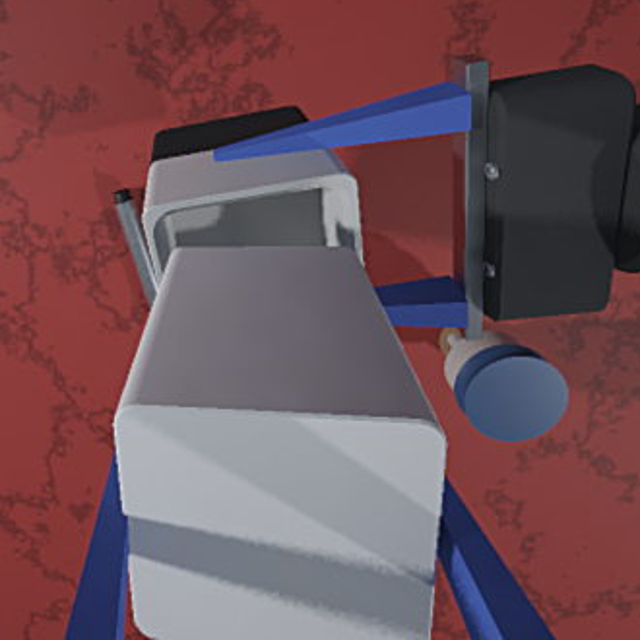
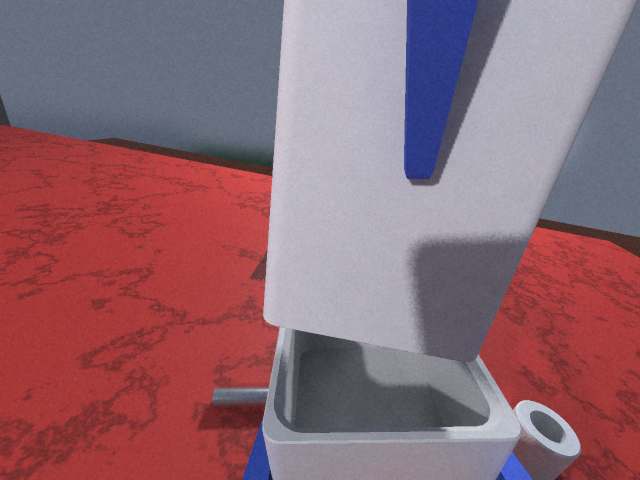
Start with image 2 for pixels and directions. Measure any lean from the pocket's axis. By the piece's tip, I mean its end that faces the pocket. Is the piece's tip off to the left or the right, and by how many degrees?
The left, 7.2°
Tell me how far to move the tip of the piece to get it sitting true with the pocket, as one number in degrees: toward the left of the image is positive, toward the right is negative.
-7.2°
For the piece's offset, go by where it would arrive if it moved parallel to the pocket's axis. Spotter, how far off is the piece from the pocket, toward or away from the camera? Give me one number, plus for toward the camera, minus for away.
-1.5 mm
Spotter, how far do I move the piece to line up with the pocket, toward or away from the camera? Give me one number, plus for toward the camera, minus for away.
+1.5 mm
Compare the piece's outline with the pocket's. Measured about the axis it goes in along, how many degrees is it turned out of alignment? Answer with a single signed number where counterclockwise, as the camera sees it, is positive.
-7.3 degrees
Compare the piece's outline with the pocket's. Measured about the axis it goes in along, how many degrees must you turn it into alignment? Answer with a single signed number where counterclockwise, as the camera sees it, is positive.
+7.3 degrees
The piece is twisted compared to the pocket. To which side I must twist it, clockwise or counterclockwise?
Counterclockwise
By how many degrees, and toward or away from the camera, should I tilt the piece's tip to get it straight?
7.2 degrees, away from the camera.
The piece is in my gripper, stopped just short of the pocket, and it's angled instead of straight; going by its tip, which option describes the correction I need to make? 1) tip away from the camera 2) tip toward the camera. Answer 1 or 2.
1
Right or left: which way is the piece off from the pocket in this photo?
It's off to the left.
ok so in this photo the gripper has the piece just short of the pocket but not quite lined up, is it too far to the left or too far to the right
too far to the left
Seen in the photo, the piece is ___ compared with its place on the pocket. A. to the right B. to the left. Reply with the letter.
B
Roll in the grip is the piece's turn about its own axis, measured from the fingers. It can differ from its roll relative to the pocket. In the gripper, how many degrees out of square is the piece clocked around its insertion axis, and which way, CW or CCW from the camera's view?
2.2° CCW
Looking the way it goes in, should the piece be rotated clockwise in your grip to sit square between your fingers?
Yes
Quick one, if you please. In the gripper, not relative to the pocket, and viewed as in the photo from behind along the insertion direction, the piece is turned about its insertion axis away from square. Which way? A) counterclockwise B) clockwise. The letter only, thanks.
A
